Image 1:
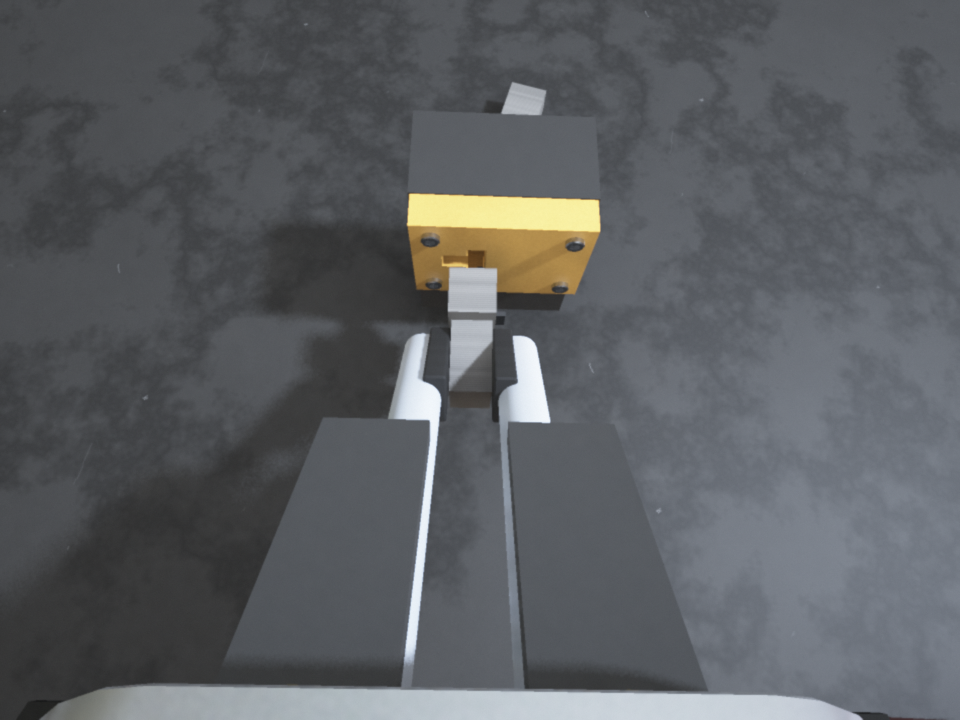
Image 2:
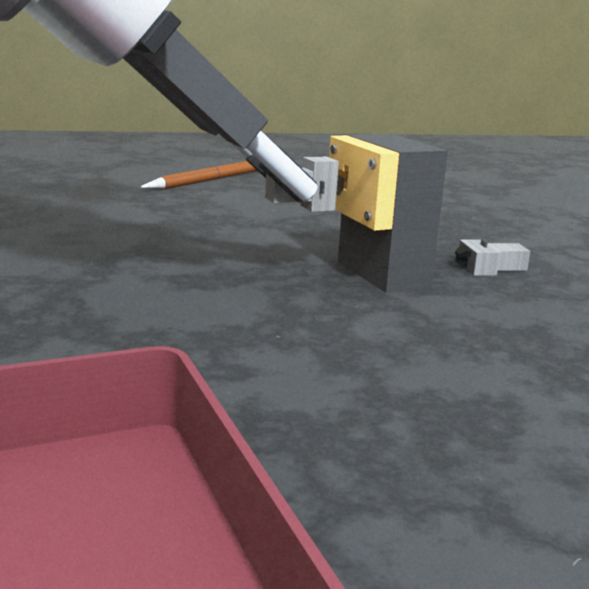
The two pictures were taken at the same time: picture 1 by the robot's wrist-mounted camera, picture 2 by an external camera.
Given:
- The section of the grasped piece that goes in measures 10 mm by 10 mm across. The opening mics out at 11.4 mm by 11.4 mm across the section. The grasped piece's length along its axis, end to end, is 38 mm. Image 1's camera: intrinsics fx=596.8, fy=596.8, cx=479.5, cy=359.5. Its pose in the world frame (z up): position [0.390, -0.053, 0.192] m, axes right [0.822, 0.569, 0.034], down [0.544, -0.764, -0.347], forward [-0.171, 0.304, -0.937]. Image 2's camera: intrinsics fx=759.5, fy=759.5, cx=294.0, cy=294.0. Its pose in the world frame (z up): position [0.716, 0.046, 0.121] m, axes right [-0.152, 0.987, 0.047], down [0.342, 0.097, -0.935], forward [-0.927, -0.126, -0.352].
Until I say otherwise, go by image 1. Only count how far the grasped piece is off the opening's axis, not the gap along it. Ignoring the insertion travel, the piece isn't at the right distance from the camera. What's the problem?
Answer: It's too far from the camera.

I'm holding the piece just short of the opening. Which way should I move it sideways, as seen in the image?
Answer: Left.

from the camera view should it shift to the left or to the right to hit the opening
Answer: to the left

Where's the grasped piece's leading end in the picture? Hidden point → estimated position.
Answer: [473, 271]

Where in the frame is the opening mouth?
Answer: [463, 261]

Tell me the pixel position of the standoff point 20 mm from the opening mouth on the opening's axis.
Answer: [462, 326]

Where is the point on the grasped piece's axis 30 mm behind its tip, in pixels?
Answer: [470, 370]

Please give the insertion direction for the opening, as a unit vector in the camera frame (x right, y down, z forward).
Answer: [0.02, -0.94, 0.35]

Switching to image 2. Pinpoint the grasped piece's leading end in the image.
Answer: [341, 183]

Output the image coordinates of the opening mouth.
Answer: [341, 176]

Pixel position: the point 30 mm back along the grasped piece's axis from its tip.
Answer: [286, 185]

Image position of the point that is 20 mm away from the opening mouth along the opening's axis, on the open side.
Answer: [305, 178]

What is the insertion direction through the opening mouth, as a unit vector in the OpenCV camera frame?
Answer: [0.91, -0.11, 0.41]

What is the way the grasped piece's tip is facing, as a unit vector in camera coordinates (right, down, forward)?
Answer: [0.90, -0.09, 0.42]

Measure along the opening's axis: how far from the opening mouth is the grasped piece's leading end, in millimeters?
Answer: 1.4 mm

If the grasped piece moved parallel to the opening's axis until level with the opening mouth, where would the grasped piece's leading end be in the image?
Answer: [344, 182]

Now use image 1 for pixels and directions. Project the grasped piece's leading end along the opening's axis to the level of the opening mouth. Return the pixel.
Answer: [473, 266]

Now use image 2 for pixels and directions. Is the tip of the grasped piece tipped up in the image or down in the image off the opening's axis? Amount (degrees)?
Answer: down, 1 deg

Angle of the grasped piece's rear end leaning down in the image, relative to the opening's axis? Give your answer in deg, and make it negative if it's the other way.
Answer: -1
